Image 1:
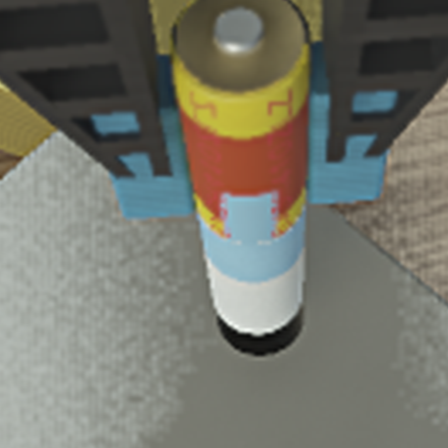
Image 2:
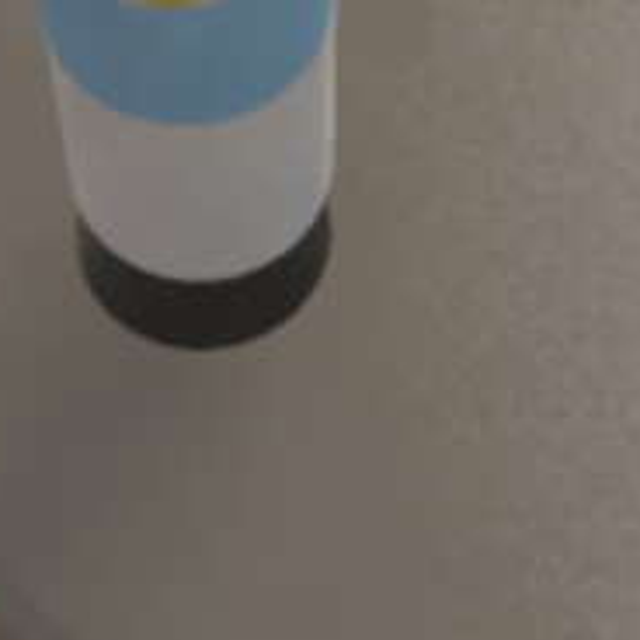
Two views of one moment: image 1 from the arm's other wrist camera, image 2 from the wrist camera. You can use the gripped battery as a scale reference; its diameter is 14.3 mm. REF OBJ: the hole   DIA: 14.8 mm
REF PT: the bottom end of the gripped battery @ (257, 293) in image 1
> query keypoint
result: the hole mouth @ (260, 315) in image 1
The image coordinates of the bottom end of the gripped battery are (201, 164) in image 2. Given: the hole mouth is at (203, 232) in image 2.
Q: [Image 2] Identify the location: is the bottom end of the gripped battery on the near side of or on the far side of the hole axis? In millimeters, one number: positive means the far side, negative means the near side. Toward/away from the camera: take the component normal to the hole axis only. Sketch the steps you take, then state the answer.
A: Image 2: tip at (201, 164), hole at (203, 232)
Image 1: tip at (257, 293), hole at (260, 315)
Let g be the gap along the axis, d the offset away from image 2's camera, and s the offset to the right in image 2
s ≈ 0.2 mm
In image 2 it looks 3.6 mm out along the axis: 0.49 g + 0.87 d = 3.6
In image 1 it looks 3.4 mm out along the axis: 0.47 g - 0.88 d = 3.4
Solving: g = 7.3 mm, d = 0.0 mm
So: 0.0
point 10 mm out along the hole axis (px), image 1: (258, 284)
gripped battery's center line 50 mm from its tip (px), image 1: (239, 38)
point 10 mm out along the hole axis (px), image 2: (195, 138)
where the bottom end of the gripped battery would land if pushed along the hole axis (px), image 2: (206, 231)
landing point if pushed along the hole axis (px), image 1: (259, 315)
